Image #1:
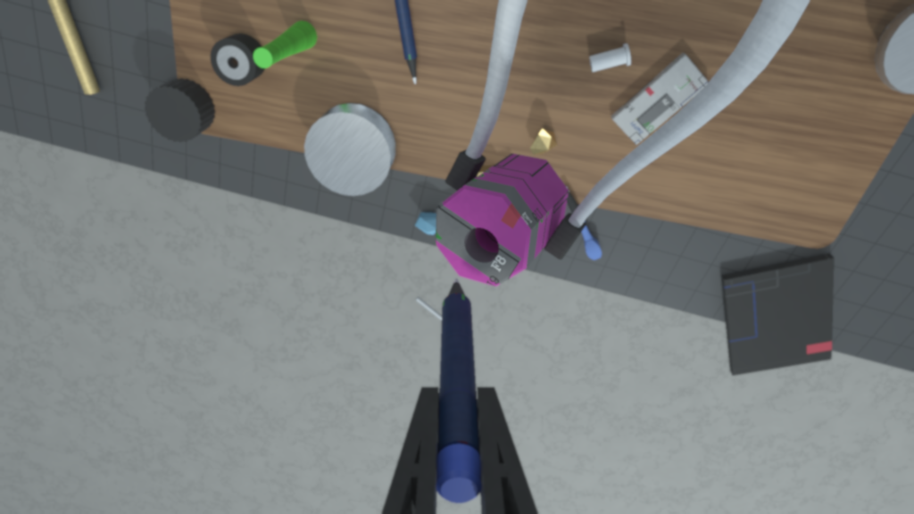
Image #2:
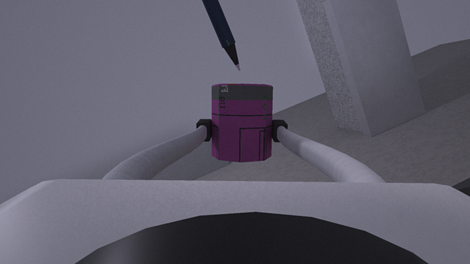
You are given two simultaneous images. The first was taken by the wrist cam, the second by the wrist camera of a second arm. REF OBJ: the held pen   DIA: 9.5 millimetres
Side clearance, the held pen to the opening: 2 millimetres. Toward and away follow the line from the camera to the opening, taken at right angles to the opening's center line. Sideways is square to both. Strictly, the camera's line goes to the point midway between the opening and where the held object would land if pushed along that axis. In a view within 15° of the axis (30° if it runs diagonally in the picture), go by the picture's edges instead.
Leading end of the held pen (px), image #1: (456, 279)
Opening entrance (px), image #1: (481, 245)
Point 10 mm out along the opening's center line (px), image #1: (469, 256)
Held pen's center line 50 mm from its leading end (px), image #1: (457, 366)
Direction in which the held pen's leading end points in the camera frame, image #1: [0.00, -0.45, 0.89]
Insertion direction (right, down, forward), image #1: [0.45, -0.41, 0.80]
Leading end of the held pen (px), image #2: (239, 70)
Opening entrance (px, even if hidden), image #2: (239, 85)
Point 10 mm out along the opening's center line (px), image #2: (239, 69)
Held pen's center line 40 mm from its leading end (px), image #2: (215, 11)
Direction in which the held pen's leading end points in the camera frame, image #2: [0.39, 0.87, 0.29]
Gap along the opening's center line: 10.1 mm
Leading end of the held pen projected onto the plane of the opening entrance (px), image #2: (239, 85)
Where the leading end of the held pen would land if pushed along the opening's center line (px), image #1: (468, 267)
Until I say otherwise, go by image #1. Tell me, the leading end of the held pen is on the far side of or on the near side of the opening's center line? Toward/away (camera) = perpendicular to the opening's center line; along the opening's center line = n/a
Far side
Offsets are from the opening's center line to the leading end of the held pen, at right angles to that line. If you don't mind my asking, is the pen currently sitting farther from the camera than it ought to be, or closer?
farther
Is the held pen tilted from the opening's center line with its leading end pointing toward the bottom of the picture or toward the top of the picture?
Up
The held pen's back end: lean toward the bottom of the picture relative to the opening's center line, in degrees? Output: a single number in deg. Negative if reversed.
20
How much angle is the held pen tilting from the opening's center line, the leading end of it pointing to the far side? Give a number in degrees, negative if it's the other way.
18
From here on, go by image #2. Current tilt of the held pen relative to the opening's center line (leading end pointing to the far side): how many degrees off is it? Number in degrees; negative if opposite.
12
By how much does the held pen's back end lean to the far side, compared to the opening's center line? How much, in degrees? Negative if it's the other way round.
-12
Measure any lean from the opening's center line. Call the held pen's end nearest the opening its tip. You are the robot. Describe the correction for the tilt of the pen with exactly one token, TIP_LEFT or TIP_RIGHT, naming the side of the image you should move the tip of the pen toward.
TIP_LEFT
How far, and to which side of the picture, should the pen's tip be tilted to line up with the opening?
24° to the left
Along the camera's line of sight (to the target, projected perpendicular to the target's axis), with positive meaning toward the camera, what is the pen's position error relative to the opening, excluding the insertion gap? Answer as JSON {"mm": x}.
{"mm": -11.1}
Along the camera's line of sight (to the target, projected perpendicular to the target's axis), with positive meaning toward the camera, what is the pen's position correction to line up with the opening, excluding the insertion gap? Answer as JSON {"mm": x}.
{"mm": 11.1}
